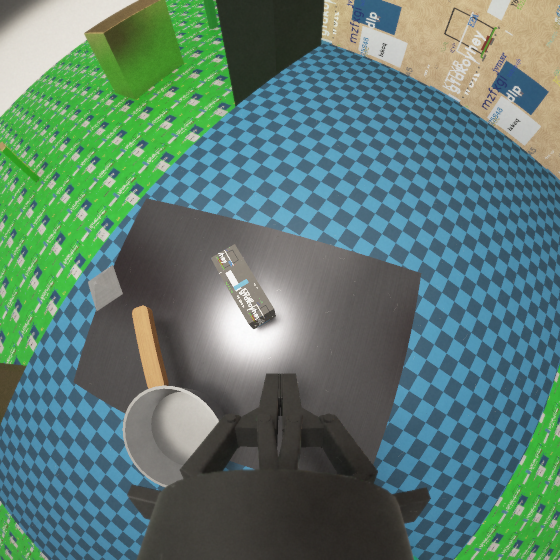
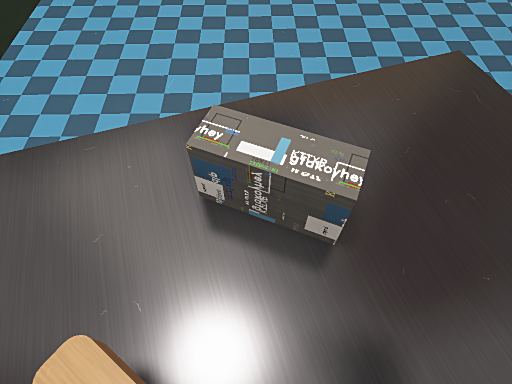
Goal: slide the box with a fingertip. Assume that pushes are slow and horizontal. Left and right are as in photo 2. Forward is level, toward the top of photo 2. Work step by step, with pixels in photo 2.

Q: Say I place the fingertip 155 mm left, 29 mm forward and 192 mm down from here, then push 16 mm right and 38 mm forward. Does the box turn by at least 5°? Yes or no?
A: Center of mass: [275, 175]
Path: [183, 222] to [214, 171]
Looking along the push, its line passes 41 mm left of the center of mass.
Pushing on the left turns it clockwise.
Answer: Yes
